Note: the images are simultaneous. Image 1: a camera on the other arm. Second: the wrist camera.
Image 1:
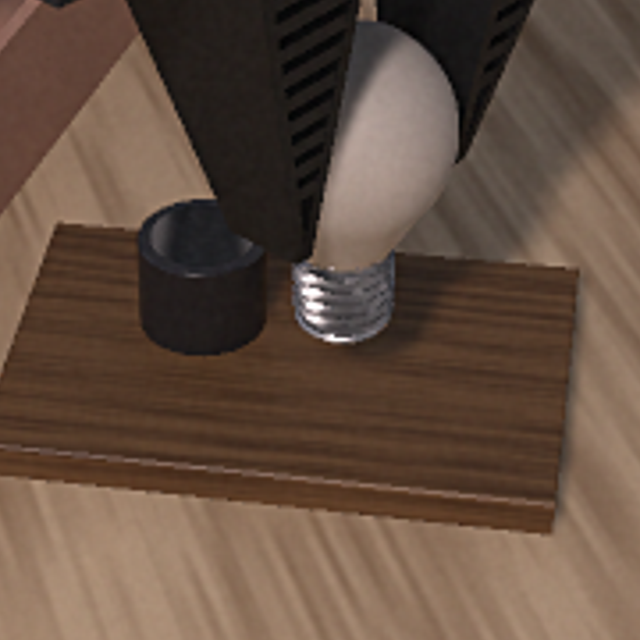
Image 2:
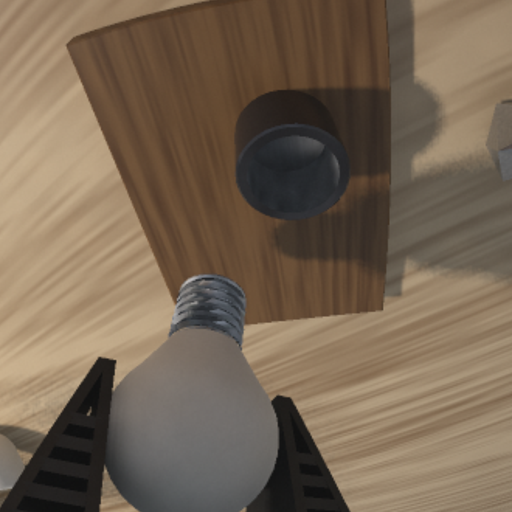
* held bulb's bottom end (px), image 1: (343, 312)
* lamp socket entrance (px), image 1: (202, 235)
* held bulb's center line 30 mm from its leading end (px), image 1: (346, 140)
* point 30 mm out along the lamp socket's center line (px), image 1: (200, 58)
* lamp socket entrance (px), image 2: (293, 176)
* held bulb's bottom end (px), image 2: (212, 296)
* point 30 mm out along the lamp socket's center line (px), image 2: (316, 311)
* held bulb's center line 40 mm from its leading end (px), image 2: (181, 488)
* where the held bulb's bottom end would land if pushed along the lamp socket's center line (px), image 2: (213, 285)
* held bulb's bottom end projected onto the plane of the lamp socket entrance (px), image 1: (342, 328)

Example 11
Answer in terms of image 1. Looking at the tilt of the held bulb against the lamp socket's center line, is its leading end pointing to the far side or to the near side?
far side

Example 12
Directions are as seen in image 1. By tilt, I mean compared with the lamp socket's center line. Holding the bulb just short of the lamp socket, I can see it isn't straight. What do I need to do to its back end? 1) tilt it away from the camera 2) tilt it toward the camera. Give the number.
1

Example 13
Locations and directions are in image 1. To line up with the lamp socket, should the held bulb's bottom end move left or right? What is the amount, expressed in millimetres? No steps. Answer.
left, 20.4 mm

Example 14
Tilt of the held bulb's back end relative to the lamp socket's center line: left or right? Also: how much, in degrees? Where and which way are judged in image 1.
left, 1°

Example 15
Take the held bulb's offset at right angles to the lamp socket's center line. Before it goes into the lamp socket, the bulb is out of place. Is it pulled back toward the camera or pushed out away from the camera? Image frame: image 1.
Pulled back

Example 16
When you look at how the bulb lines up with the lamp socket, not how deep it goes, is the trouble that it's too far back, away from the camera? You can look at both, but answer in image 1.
No

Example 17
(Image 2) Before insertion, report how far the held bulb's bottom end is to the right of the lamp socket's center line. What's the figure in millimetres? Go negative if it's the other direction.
-15.6

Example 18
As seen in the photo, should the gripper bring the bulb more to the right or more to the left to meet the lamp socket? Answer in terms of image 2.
It should bring it more to the right.
